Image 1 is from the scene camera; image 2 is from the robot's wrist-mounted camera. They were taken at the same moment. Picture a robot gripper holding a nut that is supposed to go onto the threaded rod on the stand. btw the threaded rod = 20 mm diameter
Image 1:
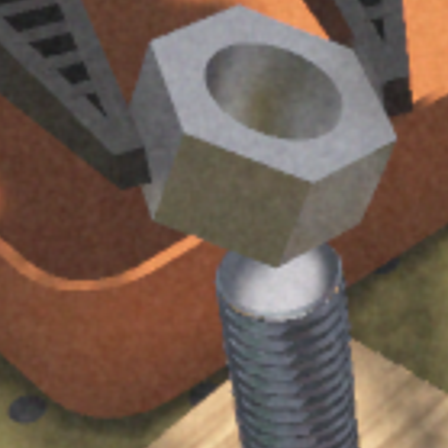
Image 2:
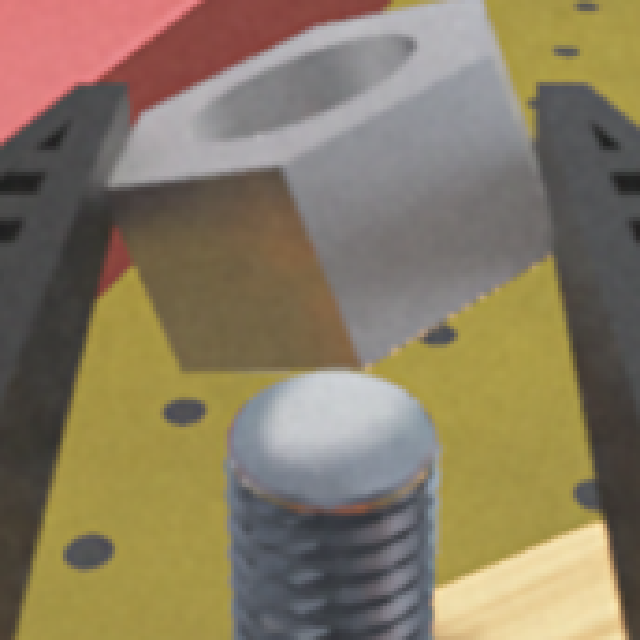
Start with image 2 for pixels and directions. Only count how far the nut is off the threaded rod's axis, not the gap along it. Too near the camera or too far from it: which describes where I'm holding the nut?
Too near the camera.
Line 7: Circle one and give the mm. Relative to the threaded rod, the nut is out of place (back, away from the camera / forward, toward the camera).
Forward, toward the camera, 1.5 mm
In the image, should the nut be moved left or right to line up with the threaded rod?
Left
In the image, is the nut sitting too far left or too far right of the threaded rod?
Right
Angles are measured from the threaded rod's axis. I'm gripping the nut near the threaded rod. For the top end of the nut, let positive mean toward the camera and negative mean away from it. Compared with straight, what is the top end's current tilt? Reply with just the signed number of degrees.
-8
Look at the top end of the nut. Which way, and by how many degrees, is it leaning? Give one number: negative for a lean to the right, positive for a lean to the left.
+20°
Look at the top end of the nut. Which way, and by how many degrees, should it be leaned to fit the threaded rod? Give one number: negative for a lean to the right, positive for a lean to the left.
-20°
